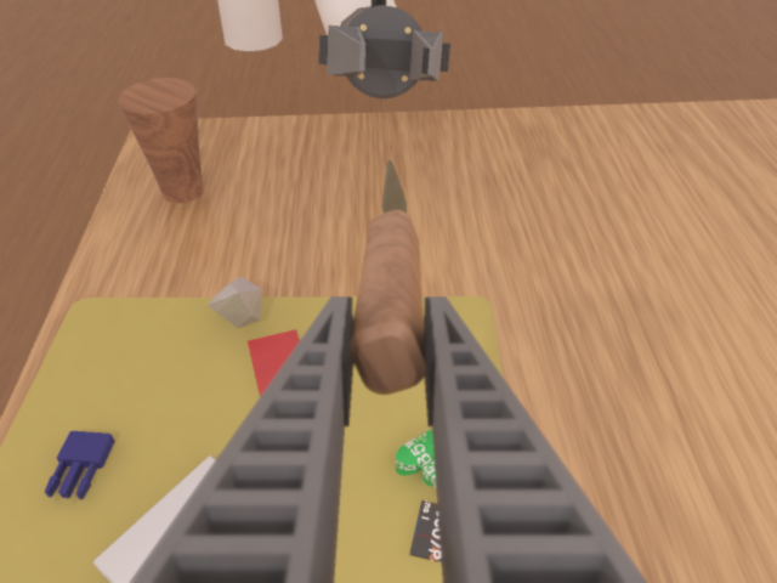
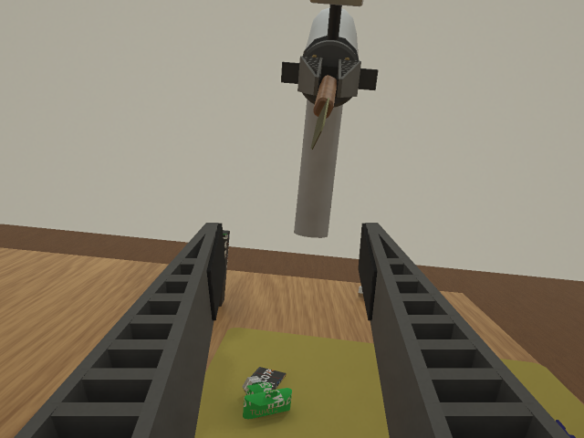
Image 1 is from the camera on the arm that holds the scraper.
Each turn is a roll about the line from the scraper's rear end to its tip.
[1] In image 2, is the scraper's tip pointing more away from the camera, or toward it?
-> Toward
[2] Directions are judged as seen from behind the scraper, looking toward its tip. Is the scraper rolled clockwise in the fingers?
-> No
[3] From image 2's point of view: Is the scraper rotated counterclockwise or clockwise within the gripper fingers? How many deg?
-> Clockwise, 21°
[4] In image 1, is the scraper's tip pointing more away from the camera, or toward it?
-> Away
